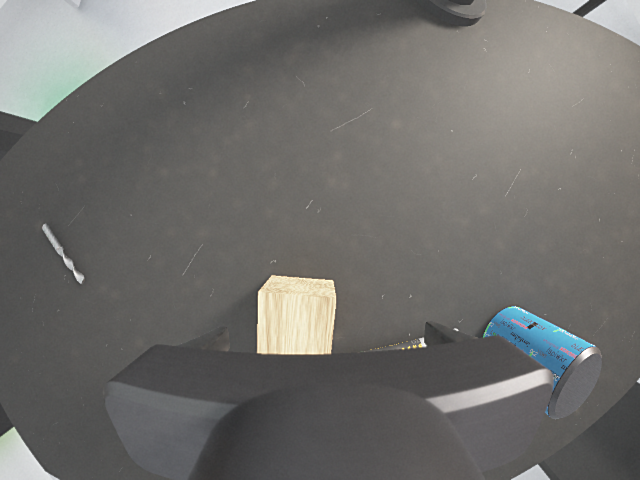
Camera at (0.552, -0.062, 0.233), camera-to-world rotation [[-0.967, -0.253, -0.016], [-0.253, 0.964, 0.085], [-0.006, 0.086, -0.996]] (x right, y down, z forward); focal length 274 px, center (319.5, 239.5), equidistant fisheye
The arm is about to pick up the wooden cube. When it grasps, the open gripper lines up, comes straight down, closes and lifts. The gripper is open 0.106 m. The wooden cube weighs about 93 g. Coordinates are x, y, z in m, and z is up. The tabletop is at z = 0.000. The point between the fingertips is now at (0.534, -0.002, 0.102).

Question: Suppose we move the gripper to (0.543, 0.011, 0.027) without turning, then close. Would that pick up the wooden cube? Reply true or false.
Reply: true

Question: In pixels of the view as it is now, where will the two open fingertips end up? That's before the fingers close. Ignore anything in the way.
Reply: (244, 309) and (375, 307)
